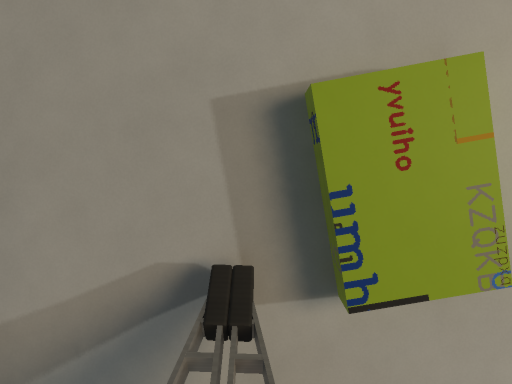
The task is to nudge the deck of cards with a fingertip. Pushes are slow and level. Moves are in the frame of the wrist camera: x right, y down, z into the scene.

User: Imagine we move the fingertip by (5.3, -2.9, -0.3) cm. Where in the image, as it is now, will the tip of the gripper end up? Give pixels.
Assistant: (369, 201)

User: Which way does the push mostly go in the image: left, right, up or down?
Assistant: right

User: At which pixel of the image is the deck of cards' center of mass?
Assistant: (403, 185)

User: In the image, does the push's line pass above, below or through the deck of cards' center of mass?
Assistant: Through it

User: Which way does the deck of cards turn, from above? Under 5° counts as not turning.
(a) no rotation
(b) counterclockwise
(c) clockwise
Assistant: a
